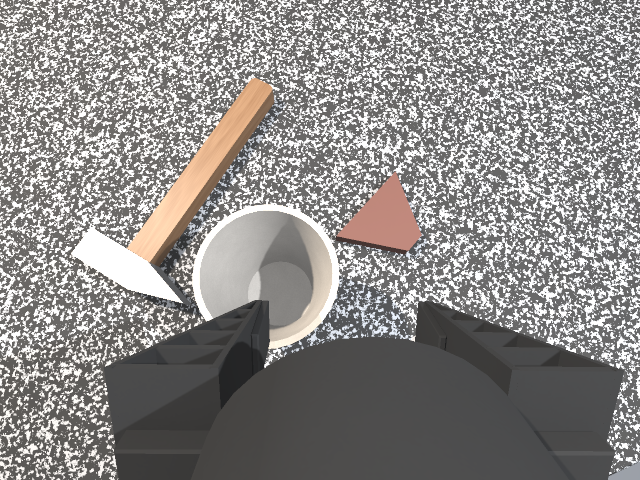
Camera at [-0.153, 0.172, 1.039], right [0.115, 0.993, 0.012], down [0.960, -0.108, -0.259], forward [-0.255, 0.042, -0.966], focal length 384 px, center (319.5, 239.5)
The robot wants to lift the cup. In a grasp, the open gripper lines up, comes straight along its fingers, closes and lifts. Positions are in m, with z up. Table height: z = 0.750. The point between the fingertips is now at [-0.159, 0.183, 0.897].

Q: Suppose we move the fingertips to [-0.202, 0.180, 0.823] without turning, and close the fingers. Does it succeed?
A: Yes.

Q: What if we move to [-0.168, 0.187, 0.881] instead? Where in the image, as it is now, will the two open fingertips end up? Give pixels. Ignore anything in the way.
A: [281, 299] and [410, 300]

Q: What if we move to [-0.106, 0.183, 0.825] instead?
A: [294, 436] and [398, 436]

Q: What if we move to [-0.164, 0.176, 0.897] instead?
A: [249, 309] and [395, 310]

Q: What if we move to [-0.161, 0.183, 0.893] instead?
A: [270, 317] and [412, 318]

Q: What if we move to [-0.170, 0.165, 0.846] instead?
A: [243, 309] and [350, 310]

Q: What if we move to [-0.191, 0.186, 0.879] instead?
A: [274, 247] and [398, 248]

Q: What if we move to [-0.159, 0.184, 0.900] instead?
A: [270, 321] and [419, 322]

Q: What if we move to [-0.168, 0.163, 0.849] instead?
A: [237, 313] and [347, 313]
